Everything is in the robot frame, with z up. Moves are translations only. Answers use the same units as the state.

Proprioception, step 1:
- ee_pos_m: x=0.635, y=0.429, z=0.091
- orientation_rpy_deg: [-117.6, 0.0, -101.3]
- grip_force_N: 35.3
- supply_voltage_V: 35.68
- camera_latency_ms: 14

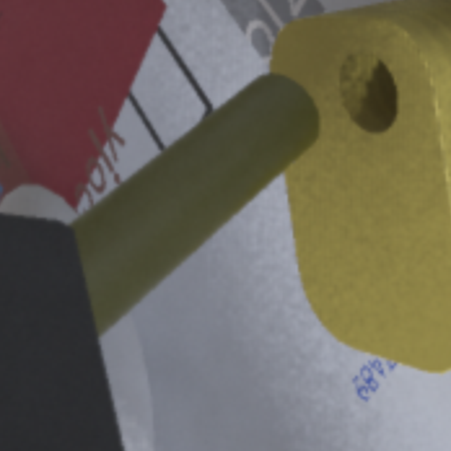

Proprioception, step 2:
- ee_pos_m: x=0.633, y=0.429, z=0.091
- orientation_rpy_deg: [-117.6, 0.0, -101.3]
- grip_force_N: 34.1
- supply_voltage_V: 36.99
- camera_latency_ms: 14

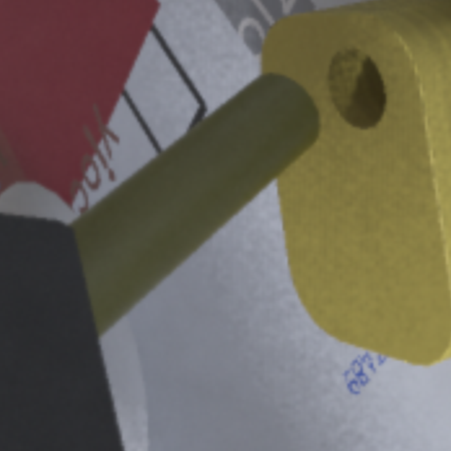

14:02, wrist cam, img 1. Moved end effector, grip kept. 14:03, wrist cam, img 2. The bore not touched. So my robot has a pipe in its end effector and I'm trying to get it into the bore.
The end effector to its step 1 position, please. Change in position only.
x=0.002, y=0.000, z=0.000
